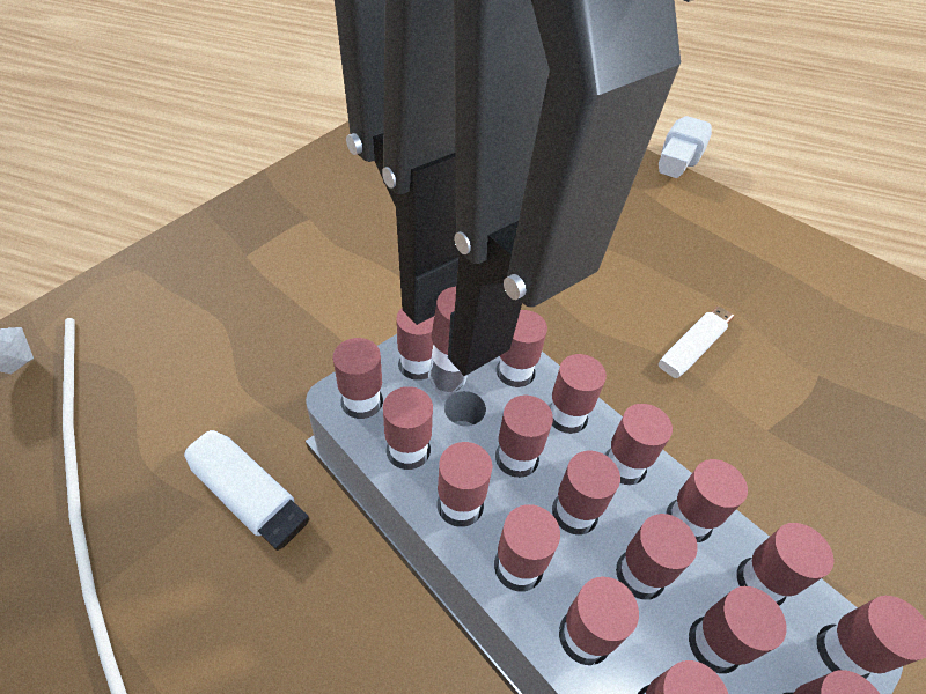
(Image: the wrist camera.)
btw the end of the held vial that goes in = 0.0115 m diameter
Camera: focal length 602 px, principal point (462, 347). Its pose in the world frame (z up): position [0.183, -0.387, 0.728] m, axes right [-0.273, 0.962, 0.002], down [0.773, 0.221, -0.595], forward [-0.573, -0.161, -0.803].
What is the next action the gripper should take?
Swing the held vial's back end 5° to the left, pivoting on its tip. Move the held vial 7 mm to the right and 1 mm further from the camera. Then guide it straight in.

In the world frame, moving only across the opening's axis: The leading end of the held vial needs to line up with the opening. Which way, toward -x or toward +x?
-x

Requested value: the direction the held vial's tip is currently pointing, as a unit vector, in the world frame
[0.10, -0.13, -0.99]

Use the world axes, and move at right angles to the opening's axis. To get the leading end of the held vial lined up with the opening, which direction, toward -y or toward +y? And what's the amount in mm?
+y, 7 mm

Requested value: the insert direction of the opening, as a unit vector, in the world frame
[0.07, -0.04, -1.00]

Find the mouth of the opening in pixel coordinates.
(465, 408)

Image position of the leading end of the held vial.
(442, 396)

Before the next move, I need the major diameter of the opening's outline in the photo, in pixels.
42 px

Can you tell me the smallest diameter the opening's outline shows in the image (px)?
35 px

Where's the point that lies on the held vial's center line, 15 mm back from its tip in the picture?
(449, 366)

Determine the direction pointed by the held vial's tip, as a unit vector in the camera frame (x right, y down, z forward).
[-0.15, 0.64, 0.76]

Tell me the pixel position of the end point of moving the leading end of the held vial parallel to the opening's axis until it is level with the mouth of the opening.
(442, 409)

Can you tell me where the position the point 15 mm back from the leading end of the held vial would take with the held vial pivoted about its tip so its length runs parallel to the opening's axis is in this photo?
(444, 366)

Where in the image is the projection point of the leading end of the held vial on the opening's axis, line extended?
(466, 395)
